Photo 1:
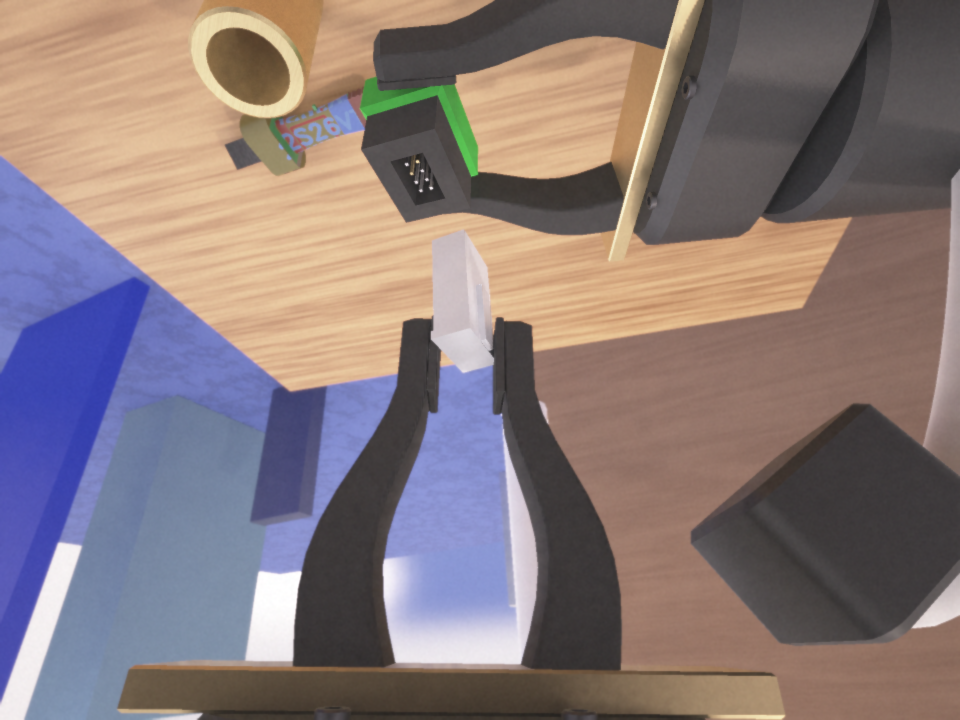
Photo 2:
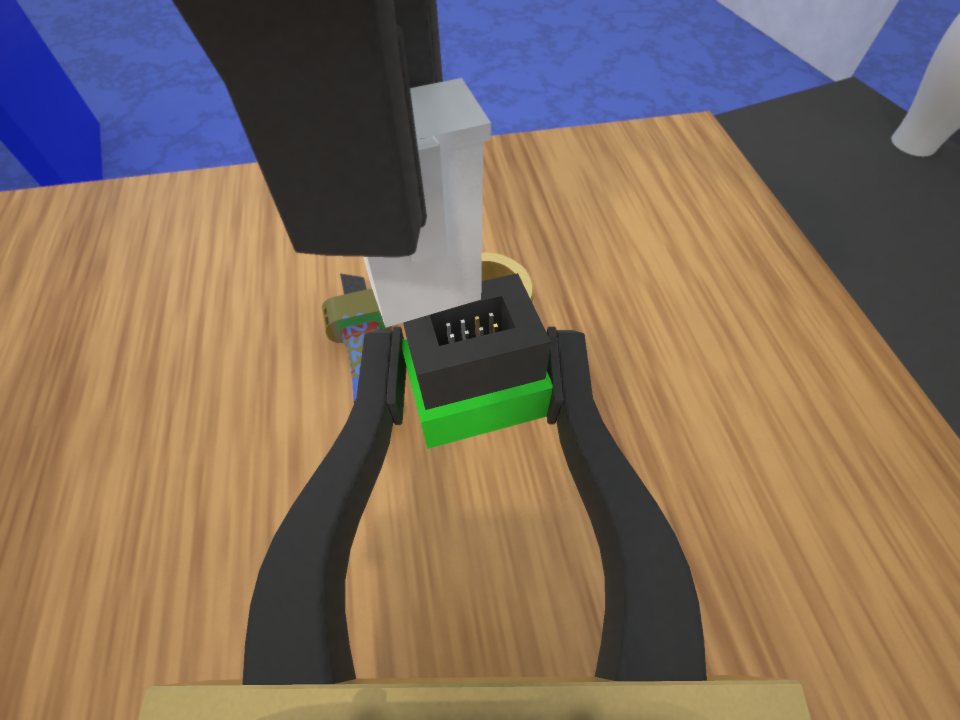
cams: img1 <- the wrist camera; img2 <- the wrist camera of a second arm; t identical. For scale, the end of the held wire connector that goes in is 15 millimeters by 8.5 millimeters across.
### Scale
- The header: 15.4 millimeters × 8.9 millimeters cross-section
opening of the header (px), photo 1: [418, 180]
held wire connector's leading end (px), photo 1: [460, 253]
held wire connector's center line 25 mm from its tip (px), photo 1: [465, 336]
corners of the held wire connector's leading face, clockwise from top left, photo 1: [431, 239], [463, 228], [487, 266], [457, 275]
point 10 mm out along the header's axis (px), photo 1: [416, 208]
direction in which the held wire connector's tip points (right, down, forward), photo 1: [-0.06, -0.86, 0.51]
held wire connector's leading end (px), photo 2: [425, 293]
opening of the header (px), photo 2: [471, 320]
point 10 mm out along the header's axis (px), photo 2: [469, 284]
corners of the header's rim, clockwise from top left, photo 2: [428, 312], [501, 295], [515, 327], [439, 346]
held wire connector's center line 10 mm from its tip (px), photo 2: [419, 247]
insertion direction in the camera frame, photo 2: [0.02, 0.59, 0.81]
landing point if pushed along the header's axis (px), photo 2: [437, 366]
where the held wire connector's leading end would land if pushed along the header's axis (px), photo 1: [462, 198]
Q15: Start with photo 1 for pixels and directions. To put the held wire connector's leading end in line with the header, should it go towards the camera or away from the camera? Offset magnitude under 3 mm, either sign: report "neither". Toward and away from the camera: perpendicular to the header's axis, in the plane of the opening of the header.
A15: towards
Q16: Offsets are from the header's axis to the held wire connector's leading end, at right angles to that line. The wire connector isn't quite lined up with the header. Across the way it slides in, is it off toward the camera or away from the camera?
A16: away
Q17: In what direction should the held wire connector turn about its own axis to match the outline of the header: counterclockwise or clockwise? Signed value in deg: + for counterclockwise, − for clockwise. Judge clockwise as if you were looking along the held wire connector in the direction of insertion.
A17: -5
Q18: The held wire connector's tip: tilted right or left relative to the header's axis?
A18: left
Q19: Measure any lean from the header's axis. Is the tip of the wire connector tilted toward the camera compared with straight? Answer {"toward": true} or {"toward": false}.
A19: {"toward": false}
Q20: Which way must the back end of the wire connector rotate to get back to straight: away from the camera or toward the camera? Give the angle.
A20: Away from the camera, 2°
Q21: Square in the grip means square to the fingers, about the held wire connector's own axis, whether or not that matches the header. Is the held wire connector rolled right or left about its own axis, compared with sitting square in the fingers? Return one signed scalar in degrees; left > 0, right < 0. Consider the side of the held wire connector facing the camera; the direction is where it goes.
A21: 24
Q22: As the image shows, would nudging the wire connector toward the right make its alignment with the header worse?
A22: Yes
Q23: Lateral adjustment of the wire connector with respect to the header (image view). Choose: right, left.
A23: Left
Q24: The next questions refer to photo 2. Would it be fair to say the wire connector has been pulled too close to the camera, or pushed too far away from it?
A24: pulled
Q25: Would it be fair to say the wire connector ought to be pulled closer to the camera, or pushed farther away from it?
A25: pushed
